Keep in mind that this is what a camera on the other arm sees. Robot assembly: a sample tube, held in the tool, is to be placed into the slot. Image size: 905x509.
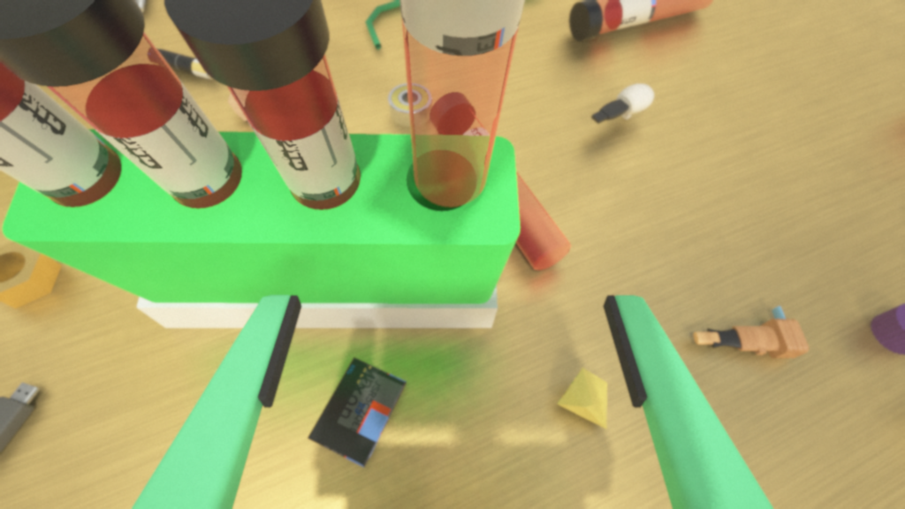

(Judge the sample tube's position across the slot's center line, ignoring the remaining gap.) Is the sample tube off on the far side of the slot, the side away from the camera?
No

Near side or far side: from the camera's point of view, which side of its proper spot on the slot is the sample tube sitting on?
Near side

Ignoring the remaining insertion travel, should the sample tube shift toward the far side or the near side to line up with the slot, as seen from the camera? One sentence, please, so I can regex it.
It should shift toward the far side.

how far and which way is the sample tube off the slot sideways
3 mm right

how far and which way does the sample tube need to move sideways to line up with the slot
3 mm left

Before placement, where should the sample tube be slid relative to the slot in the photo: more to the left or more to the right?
It should be slid more to the left.
